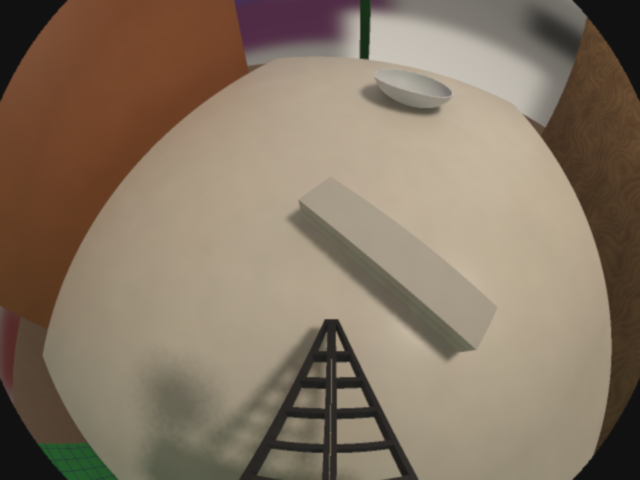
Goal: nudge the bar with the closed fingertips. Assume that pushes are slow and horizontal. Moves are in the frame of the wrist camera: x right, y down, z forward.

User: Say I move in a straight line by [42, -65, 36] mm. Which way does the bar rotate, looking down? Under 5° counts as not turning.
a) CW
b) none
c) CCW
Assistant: a

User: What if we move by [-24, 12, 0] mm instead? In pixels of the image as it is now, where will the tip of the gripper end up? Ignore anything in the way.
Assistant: [289, 341]
